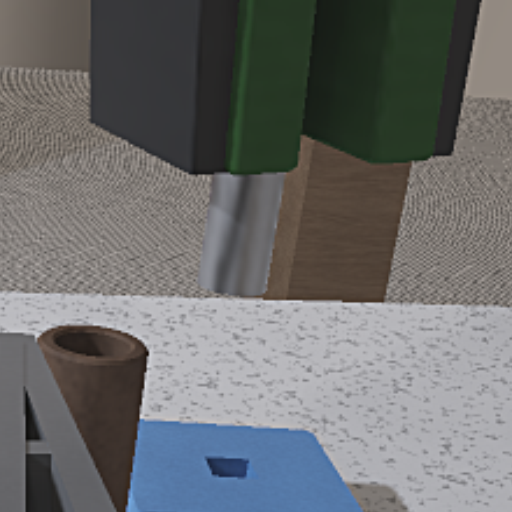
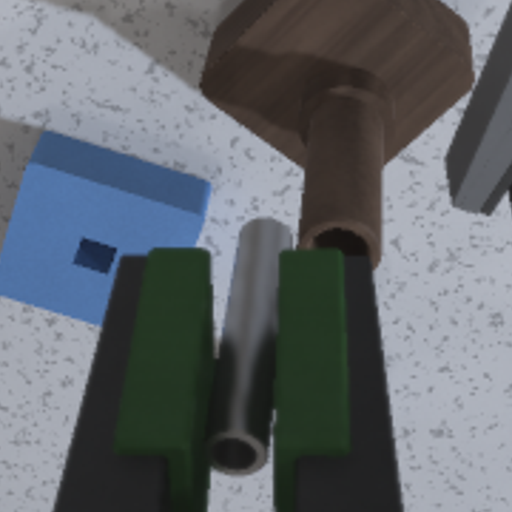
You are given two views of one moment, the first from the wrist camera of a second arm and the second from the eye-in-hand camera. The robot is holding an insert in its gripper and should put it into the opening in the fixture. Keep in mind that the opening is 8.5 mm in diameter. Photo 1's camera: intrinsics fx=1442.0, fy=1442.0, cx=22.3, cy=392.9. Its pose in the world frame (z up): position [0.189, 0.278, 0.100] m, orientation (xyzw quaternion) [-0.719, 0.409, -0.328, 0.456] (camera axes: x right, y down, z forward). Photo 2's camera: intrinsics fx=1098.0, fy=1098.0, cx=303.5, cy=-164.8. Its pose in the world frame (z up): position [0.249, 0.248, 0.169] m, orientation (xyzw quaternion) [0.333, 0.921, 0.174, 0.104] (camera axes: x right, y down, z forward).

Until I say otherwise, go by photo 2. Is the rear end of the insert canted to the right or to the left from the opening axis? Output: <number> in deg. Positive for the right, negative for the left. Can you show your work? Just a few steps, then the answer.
Tip at (266, 238)
30 mm back along its center line: (235, 445)
If it were straight, that would be at (235, 445)
The difference has a component of 0.0 px to the left
At about 9.47 px/mm, that's 0.0 / 9.47 = 0.0 mm
Its rear end leans asin(0.0 / 30) = 0° that way
Answer: 0
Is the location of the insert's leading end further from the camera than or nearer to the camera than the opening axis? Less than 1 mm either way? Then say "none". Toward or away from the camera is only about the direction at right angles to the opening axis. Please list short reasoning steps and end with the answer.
Photo 2: tip at (266, 238), opening at (338, 253)
Photo 1: tip at (231, 285), opening at (93, 342)
Let g be the gap along the axis, d the offset away from photo 2's camera, and s the offset to the right in photo 2
s ≈ -10.1 mm
In photo 2 it looks -1.0 mm out along the axis: 0.69 g + 0.72 d + 0.03 s = -1.0
In photo 1 it looks 7.5 mm out along the axis: 0.94 g + 0.3 d - 0.13 s = 7.5
Solving: g = 9.9 mm, d = -10.5 mm
Answer: Nearer
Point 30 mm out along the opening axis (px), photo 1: (127, 66)
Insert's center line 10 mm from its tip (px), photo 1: (246, 190)
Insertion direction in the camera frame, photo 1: [-0.10, 0.92, 0.37]
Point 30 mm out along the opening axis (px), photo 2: (327, 441)
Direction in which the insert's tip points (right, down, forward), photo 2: [0.07, -0.39, 0.92]
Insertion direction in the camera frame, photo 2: [0.07, -0.39, 0.92]
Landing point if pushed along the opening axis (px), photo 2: (273, 186)
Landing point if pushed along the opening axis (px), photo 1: (217, 375)
